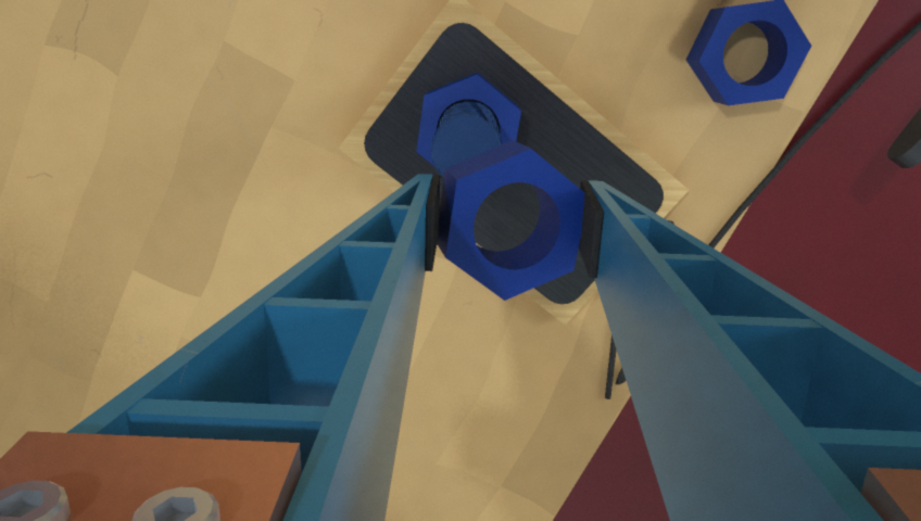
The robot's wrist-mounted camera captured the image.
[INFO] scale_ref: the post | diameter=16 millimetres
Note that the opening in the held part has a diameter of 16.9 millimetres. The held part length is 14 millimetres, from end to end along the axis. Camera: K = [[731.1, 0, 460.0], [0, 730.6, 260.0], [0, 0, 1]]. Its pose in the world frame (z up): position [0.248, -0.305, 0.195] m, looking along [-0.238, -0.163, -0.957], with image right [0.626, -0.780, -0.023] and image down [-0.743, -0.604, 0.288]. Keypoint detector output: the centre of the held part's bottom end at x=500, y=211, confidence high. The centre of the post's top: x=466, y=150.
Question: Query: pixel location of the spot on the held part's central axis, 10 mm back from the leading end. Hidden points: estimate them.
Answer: x=512, y=222
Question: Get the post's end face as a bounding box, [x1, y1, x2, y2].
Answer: [433, 117, 499, 183]
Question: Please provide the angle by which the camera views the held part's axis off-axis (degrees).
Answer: 18.5 degrees
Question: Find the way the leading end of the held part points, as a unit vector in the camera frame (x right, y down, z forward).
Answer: [-0.19, -0.27, 0.94]
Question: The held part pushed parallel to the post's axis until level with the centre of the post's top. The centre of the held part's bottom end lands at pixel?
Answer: x=498, y=198
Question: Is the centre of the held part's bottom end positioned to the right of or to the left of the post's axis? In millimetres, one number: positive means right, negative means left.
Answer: 7
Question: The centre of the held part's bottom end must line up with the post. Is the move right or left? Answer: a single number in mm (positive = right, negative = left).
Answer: -7
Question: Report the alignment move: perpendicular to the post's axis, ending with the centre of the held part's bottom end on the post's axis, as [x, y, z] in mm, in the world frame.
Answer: [3.9, 12.3, 0.0]
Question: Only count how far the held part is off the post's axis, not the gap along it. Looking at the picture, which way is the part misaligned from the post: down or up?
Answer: Down
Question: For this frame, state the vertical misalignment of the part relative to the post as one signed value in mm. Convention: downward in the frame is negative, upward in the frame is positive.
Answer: -11 mm
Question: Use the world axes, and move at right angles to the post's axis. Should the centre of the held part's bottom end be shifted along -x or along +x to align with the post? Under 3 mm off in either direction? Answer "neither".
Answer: +x
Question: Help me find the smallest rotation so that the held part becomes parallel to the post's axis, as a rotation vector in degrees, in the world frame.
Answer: [-9, -8, 0]
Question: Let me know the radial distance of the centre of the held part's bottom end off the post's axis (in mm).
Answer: 13 mm
